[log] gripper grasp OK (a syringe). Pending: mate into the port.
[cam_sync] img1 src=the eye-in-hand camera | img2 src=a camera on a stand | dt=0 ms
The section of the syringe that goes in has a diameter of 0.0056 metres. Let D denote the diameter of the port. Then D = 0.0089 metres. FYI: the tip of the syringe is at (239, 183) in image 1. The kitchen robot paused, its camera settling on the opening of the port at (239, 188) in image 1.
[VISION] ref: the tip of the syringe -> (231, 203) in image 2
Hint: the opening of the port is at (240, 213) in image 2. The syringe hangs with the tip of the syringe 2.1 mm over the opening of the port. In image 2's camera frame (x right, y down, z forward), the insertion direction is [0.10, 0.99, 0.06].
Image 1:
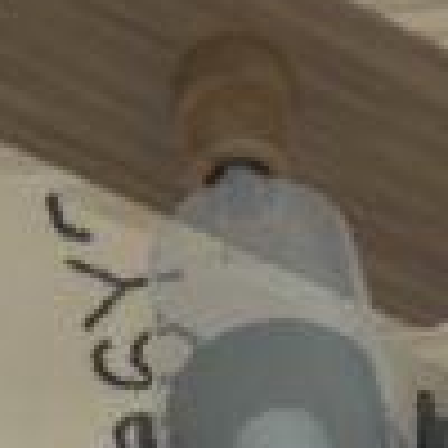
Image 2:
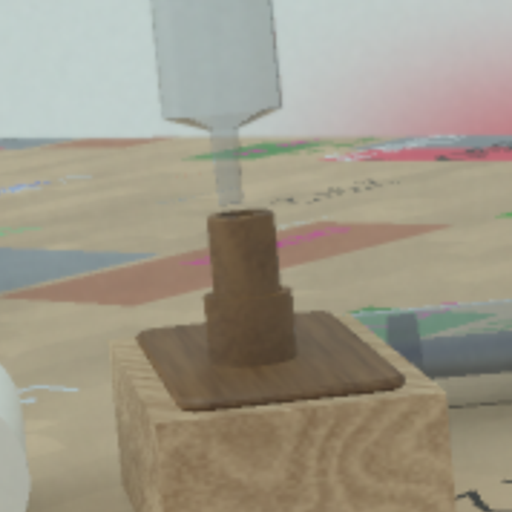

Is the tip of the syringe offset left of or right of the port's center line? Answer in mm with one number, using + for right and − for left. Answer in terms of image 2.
-1.5
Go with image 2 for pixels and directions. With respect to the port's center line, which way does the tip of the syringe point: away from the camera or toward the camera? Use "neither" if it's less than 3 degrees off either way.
Toward
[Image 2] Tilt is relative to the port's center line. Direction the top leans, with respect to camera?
Away from the camera.
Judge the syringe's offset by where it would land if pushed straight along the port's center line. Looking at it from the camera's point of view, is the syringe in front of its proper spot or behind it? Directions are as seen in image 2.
front
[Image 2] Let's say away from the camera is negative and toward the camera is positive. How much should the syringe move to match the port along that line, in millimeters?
-1.3 mm
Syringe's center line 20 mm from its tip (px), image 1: (254, 282)
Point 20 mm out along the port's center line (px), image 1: (244, 281)
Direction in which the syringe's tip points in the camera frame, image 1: [-0.16, -0.48, 0.86]
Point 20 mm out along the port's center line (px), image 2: (230, 108)
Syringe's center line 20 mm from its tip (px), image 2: (220, 98)
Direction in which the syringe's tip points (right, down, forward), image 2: [0.10, 1.00, -0.01]
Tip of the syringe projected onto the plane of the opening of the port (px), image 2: (232, 215)
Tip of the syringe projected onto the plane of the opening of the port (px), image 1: (238, 174)
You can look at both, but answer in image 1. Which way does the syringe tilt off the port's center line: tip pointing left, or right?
Left
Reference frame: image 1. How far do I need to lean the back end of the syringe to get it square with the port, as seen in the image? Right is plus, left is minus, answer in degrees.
-3°
